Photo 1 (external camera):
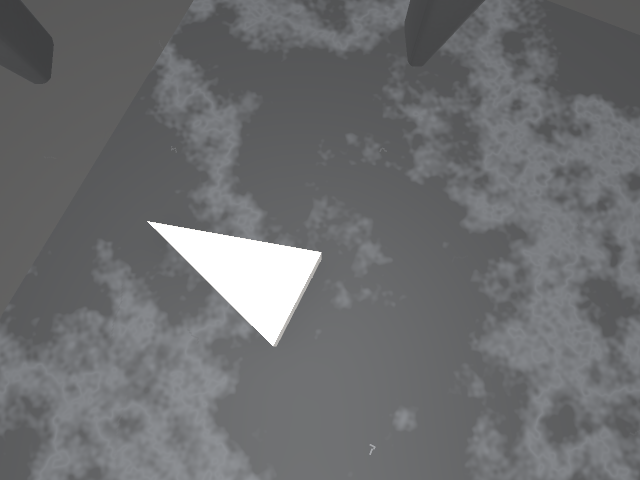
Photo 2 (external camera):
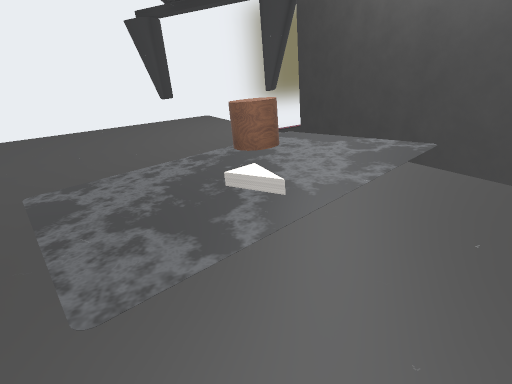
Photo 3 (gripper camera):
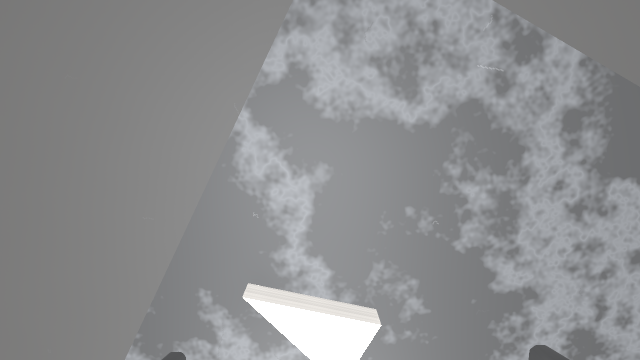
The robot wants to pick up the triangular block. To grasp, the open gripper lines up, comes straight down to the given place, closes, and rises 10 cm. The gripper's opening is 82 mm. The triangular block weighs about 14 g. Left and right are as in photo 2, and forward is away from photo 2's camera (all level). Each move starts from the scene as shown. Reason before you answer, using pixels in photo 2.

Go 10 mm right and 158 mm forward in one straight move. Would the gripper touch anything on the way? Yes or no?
Path of the gripper's tip: (215, 94) to (240, 88)
Height above the table: 84 mm to 84 mm
Nothing is in the way.
Answer: No

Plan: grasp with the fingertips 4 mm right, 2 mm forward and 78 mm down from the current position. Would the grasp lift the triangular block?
Open fingertips: (191, 190) and (281, 195)
Their height above the table: 5 mm
Way in: clear.
Between the pads: nothing. They close 9 mm to the side of it.
Answer: No

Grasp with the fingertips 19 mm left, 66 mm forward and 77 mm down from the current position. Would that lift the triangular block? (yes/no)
Open fingertips: (182, 171) and (252, 173)
Their height above the table: 7 mm
Way in: a finger hits the triangular block at (250, 168).
Answer: no

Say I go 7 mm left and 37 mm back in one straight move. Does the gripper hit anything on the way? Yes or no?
Path of the gripper's tip: (215, 94) to (196, 98)
Height above the table: 84 mm to 84 mm
Nothing is in the way.
Answer: No

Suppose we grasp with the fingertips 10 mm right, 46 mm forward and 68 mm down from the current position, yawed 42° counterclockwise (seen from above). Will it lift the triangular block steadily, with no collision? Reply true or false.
Open fingertips: (199, 173) and (280, 158)
Their height above the table: 16 mm
Way in: clear.
Between the pads: nothing. They close 3 mm short of it.
Answer: false

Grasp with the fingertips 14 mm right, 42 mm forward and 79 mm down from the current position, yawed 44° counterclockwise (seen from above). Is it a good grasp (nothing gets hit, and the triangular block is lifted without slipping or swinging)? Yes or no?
Open fingertips: (205, 186) and (284, 169)
Their height above the table: 5 mm
Way in: clear.
The fingers overlap it by 9 mm from their tips.
Width at the pads: 35 mm
Once gripped, the pads press on it head-on.
Weight: about 14 g
Center of mass: (253, 177), 12 mm horizontally from the middle of where it's gripped
The pads can hold that.
Answer: Yes
